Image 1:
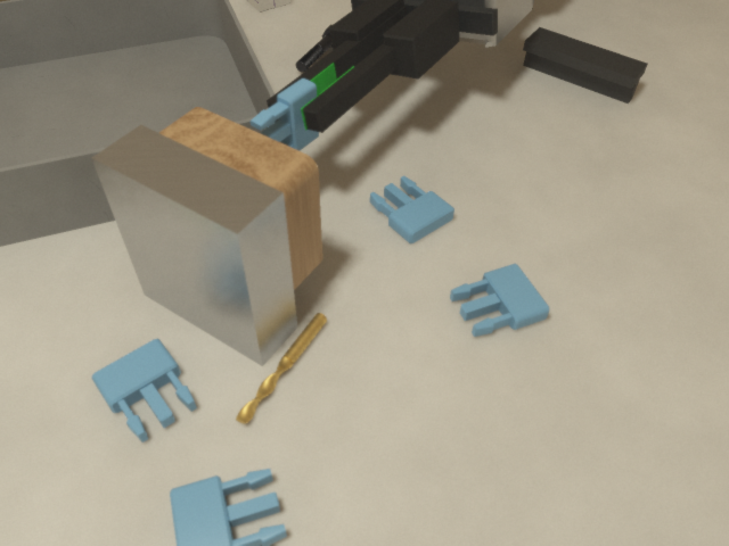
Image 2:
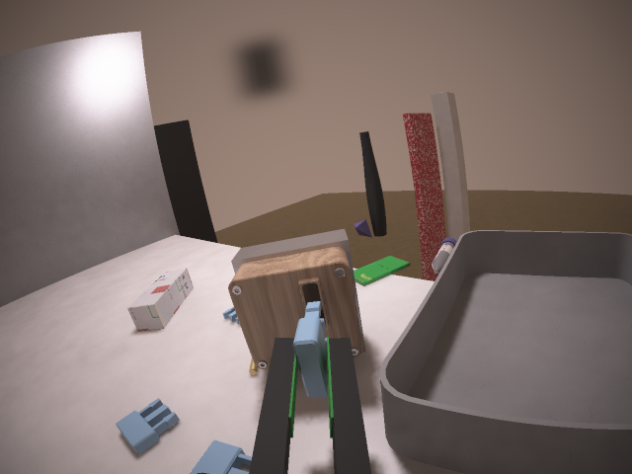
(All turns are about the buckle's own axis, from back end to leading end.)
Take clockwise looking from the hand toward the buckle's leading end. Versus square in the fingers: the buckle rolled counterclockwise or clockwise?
Counterclockwise
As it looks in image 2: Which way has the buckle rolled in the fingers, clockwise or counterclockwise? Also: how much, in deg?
10° counterclockwise
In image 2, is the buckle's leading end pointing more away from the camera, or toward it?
Away
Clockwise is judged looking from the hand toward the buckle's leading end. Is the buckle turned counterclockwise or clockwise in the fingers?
Counterclockwise
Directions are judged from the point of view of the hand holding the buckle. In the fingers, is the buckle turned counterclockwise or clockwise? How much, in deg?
10° counterclockwise
